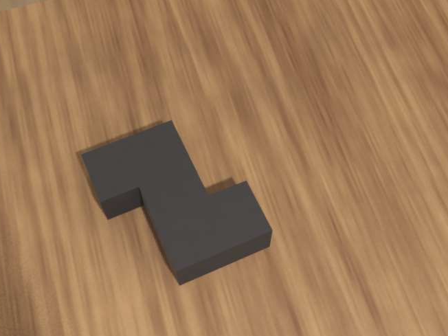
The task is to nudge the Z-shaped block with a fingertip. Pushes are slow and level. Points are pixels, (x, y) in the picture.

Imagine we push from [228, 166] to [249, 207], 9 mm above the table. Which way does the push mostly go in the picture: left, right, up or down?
down

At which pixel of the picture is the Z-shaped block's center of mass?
[175, 200]

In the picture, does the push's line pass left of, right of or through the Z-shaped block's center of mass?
Right of it

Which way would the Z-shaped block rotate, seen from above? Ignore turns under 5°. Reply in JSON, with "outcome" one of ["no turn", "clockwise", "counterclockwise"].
{"outcome": "clockwise"}
